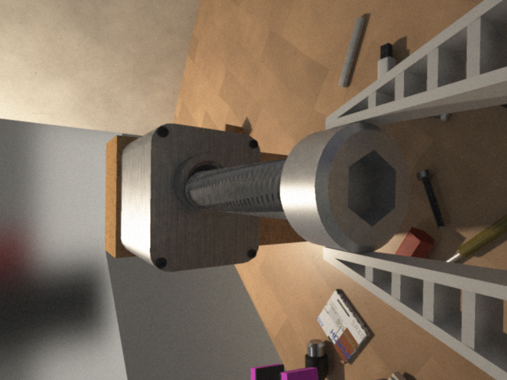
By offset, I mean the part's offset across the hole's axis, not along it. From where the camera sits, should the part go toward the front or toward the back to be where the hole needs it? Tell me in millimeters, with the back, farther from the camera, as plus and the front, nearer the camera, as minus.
+4.5 mm
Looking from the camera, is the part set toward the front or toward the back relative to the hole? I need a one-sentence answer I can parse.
It is set toward the front.
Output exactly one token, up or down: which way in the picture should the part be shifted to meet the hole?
up
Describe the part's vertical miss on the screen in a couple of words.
Too far down
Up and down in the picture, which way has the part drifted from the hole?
Down
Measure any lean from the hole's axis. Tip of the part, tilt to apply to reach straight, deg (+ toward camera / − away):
4°
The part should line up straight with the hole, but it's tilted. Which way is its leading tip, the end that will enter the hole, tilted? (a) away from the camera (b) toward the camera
a
